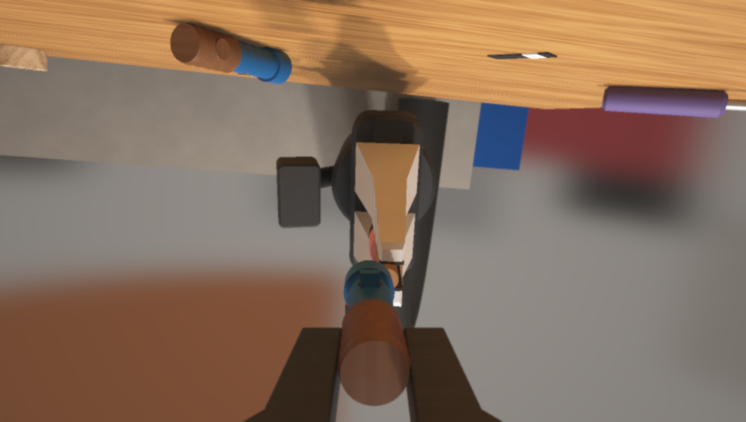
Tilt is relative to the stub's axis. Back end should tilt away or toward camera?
away

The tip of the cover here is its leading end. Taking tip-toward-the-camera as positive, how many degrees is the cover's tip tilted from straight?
-4 degrees

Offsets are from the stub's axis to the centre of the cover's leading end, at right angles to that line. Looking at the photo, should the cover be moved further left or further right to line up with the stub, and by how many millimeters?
Further right, 6.7 mm

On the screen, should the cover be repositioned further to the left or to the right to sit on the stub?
It should be repositioned further to the right.

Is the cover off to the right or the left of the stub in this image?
The left

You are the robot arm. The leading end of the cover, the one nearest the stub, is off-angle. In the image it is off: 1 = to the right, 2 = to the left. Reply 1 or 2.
2

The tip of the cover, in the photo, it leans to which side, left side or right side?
left

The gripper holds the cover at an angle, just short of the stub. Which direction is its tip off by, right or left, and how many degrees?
Left, 2 degrees

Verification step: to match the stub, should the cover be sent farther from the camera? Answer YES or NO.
YES

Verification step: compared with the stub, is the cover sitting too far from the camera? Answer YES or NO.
NO

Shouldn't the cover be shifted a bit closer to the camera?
No
